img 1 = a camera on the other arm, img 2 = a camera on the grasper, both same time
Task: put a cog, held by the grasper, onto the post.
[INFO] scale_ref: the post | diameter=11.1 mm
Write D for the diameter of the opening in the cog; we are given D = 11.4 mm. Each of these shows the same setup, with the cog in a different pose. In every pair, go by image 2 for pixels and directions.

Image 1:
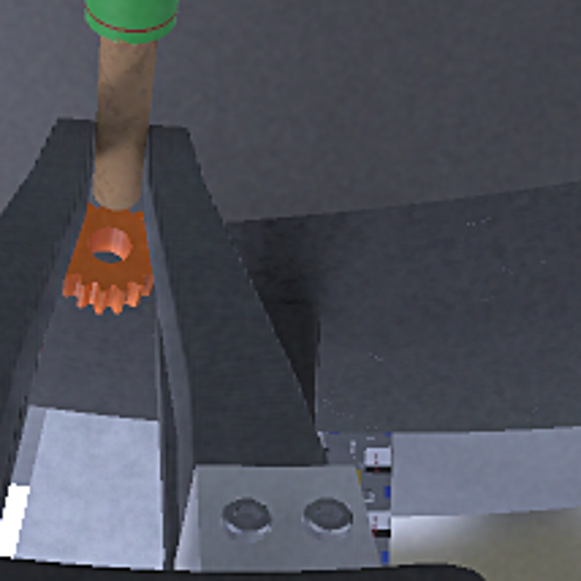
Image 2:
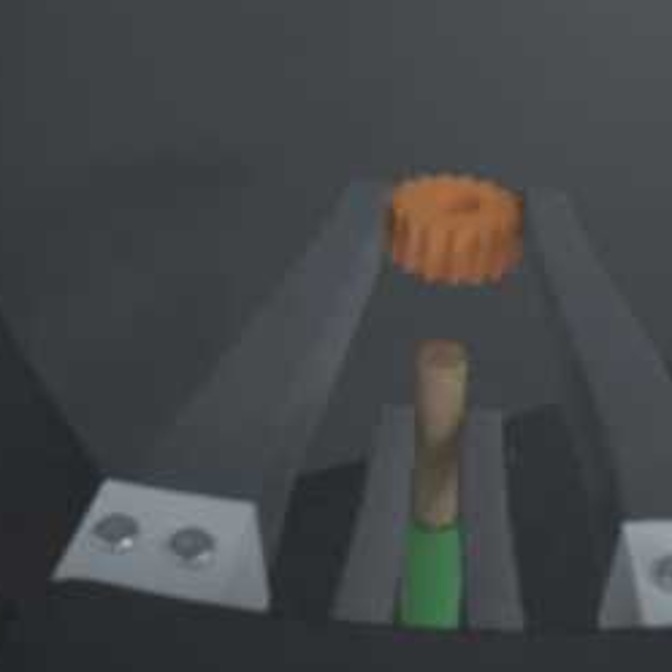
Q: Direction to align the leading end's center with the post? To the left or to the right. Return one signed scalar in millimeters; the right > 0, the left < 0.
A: -1
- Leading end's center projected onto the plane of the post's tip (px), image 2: [446, 349]
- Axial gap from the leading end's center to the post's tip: 27 mm

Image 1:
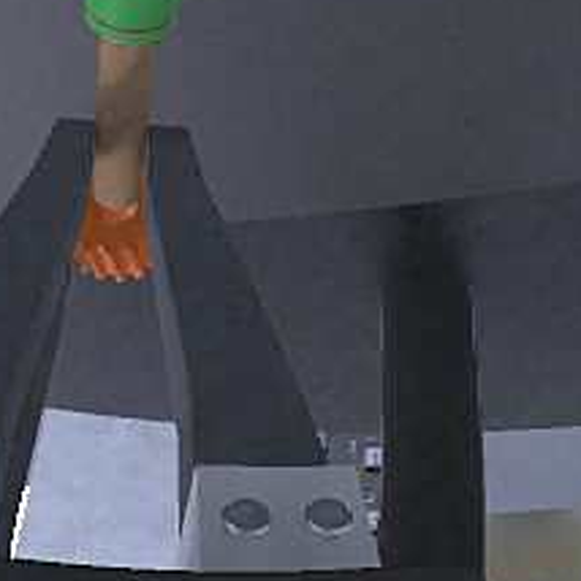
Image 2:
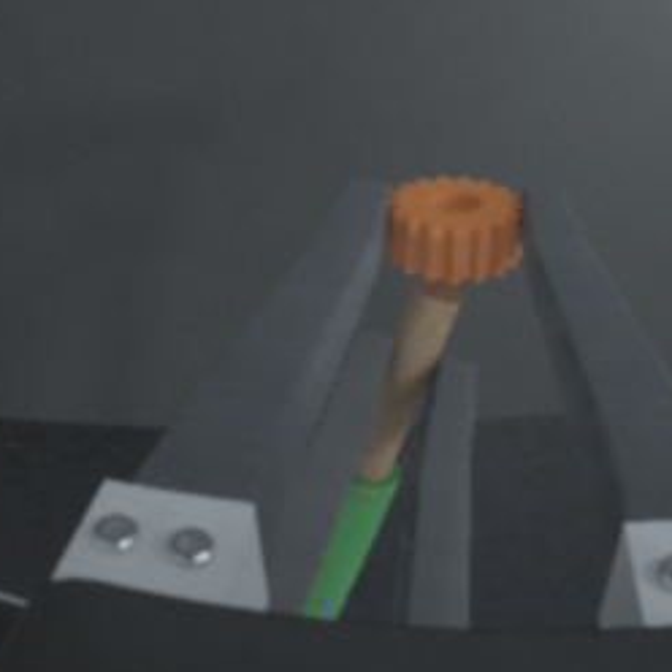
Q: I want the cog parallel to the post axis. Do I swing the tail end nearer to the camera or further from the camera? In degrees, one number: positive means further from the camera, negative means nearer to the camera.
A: 6
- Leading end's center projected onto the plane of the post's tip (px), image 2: [439, 285]
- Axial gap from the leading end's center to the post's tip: 9 mm

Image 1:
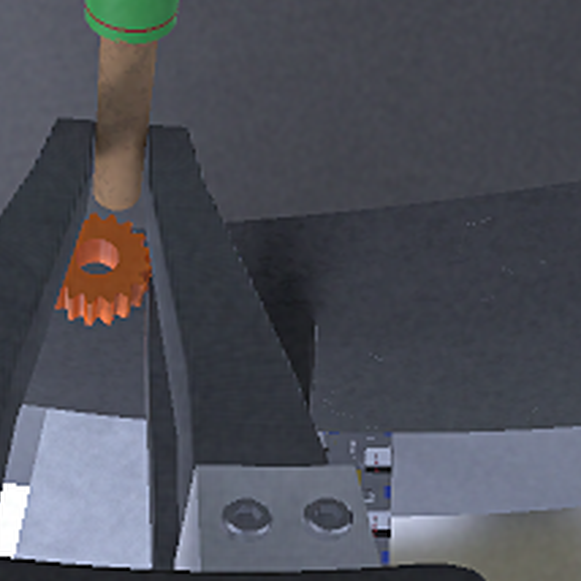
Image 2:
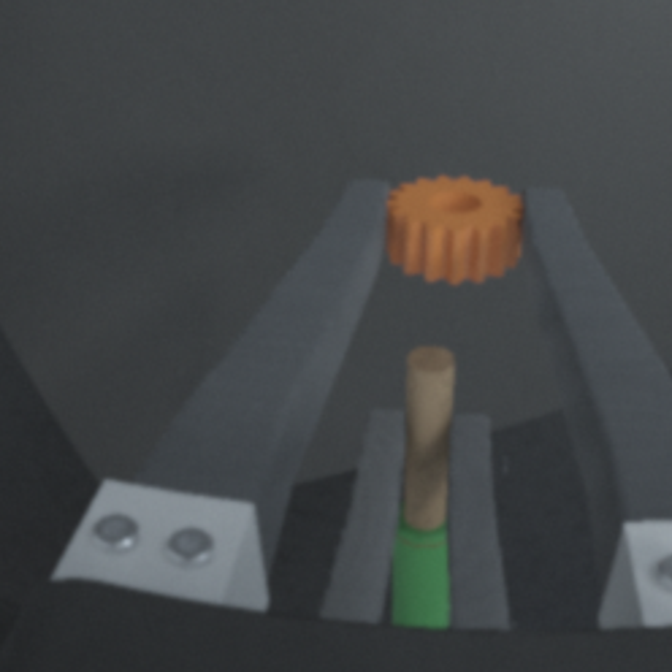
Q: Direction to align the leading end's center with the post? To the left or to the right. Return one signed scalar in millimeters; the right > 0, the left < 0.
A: -4
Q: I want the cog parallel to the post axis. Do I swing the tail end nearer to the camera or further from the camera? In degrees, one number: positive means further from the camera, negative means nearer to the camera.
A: 0
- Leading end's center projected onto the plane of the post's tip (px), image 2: [447, 360]
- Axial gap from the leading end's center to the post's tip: 29 mm
